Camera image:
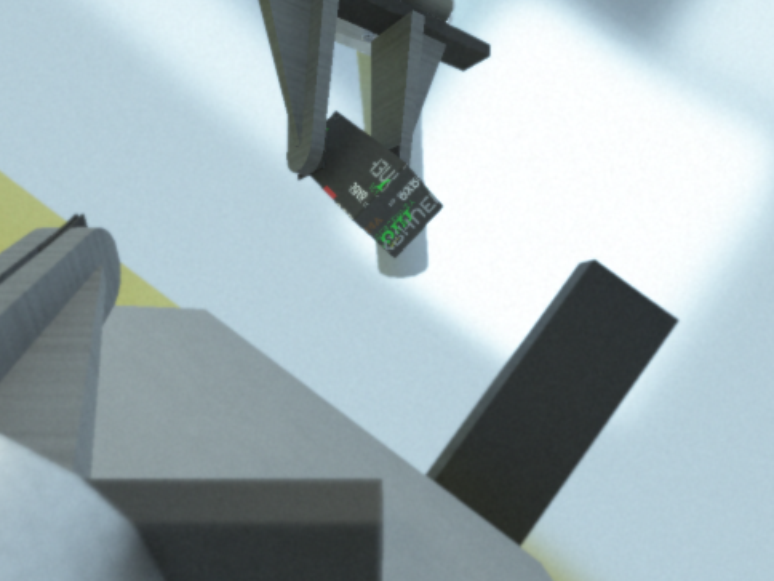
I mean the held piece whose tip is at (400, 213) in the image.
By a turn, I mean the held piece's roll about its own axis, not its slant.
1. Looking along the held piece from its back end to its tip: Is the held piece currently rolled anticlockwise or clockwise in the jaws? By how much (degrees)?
25 degrees anticlockwise

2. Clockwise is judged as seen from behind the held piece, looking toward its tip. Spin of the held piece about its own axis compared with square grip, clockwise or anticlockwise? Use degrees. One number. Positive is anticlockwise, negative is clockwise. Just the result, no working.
25

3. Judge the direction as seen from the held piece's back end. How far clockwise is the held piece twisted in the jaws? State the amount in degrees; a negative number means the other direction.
-25

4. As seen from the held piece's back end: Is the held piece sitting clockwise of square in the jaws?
no
